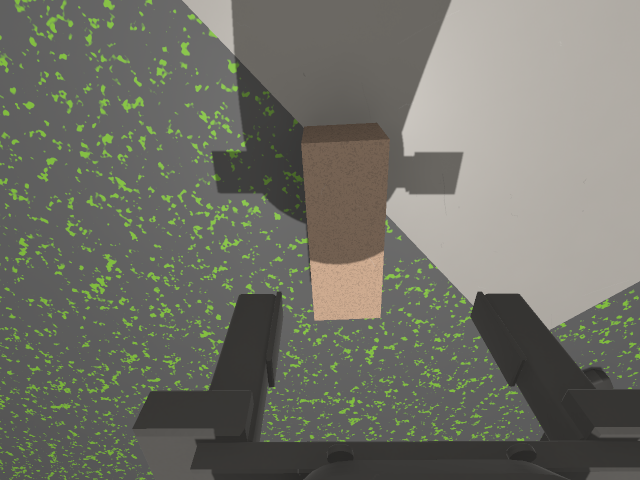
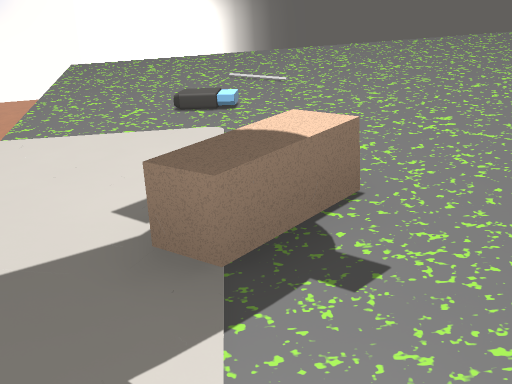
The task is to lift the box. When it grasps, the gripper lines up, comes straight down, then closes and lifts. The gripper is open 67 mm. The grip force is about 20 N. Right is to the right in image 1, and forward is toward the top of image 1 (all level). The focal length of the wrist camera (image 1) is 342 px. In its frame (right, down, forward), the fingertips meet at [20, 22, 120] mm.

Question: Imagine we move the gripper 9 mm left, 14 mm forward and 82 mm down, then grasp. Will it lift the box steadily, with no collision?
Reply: Yes.

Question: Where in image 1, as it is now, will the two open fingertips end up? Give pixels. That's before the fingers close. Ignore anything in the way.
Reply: [278, 184] and [402, 184]

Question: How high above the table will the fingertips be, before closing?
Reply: 18 mm

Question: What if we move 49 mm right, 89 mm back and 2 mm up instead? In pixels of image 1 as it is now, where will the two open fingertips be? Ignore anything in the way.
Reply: [395, 451] and [535, 450]

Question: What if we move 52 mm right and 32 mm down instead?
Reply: [410, 255] and [564, 255]
